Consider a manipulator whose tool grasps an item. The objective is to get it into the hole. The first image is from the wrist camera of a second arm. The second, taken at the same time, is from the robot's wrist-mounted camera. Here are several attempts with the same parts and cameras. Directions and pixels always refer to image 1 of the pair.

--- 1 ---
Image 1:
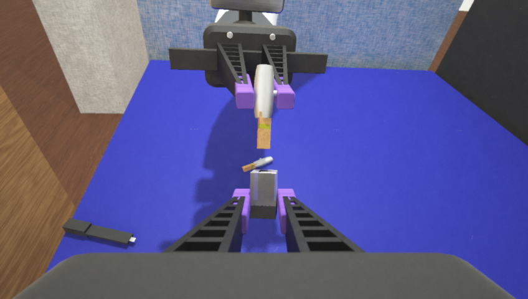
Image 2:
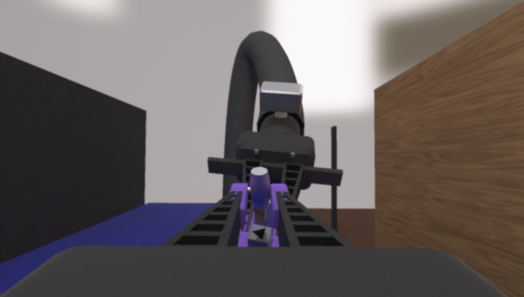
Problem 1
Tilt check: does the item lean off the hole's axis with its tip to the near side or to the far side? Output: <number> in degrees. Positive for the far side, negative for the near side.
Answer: -3.1

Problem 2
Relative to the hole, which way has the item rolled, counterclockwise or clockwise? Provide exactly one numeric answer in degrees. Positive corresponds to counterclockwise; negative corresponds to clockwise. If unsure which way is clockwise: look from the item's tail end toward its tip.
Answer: 14.2

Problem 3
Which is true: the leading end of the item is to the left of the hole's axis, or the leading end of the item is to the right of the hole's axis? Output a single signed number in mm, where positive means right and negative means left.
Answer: -1.5

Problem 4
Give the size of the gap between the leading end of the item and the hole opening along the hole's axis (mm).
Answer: 11.8

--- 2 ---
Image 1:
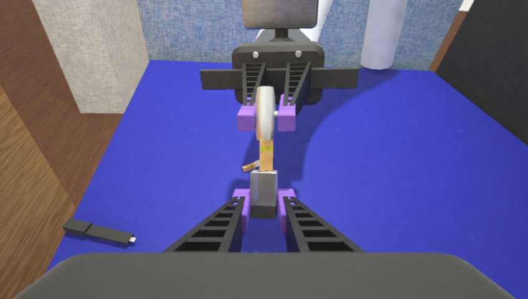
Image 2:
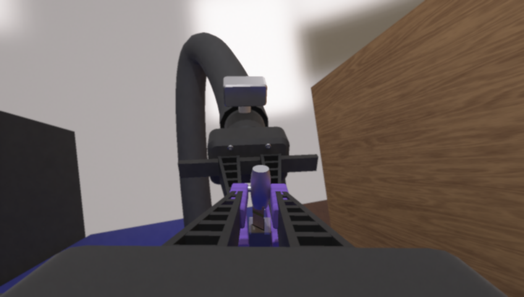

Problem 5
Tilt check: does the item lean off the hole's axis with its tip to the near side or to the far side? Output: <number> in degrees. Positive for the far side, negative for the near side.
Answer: 0.0

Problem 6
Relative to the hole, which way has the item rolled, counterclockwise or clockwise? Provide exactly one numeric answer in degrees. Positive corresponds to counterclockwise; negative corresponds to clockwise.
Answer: 0.0

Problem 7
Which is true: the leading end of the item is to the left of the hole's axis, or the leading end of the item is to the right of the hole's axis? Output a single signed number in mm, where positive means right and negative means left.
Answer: 0.0

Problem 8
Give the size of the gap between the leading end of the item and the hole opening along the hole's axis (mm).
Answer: 0.2

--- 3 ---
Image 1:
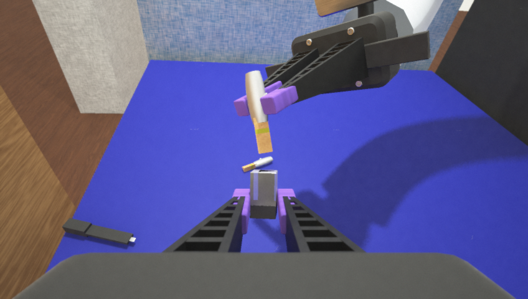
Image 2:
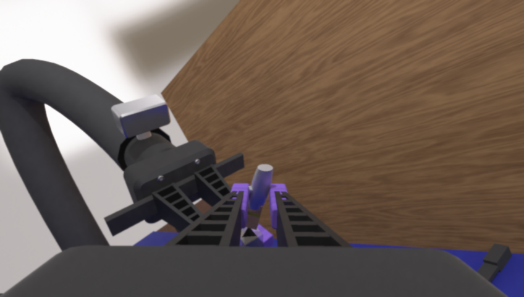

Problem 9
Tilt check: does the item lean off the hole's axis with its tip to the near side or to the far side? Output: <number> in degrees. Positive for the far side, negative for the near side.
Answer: -4.2

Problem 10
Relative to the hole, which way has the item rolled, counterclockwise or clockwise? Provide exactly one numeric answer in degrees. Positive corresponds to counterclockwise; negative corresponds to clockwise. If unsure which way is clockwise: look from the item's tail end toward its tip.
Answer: -16.1

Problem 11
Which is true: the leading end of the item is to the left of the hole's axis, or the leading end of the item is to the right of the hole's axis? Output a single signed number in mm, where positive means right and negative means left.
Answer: 0.3

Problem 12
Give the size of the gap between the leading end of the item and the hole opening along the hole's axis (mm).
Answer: 9.5

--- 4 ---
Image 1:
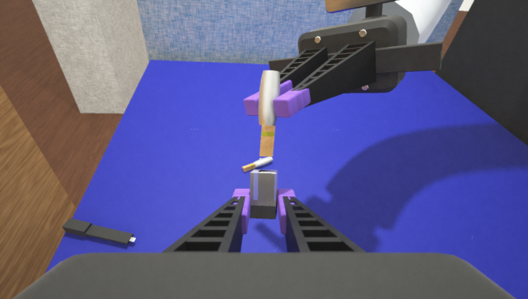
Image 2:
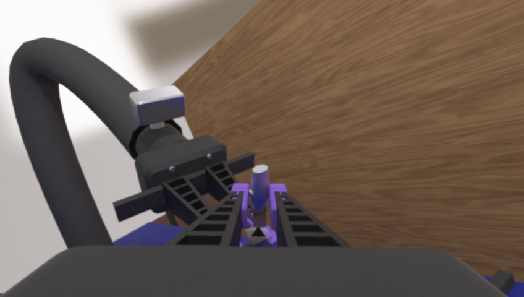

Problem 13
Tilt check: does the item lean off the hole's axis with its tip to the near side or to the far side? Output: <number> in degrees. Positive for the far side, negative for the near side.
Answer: 2.6

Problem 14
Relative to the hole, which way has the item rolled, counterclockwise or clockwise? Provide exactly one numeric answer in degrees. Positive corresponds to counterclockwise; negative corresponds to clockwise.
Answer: -0.6

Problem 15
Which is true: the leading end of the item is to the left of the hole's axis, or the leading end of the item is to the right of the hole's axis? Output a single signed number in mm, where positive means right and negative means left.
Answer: 0.0

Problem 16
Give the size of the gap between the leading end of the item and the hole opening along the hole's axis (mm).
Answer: 8.0

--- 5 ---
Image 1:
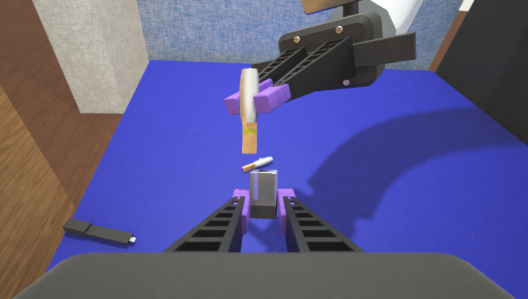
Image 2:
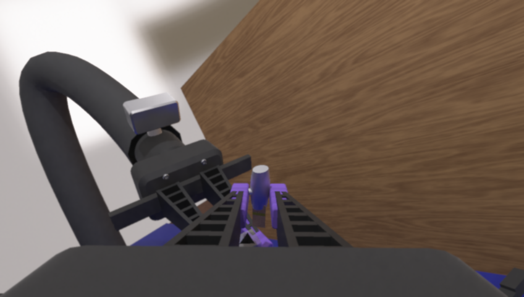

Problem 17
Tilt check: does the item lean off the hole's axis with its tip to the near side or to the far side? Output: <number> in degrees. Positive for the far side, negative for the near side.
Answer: 0.0

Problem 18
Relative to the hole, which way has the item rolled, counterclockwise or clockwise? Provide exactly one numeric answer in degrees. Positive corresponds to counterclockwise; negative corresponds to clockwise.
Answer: -10.7

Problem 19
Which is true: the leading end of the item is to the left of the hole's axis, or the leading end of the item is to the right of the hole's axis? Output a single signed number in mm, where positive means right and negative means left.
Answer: -8.4

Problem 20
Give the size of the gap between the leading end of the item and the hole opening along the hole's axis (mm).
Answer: 9.3
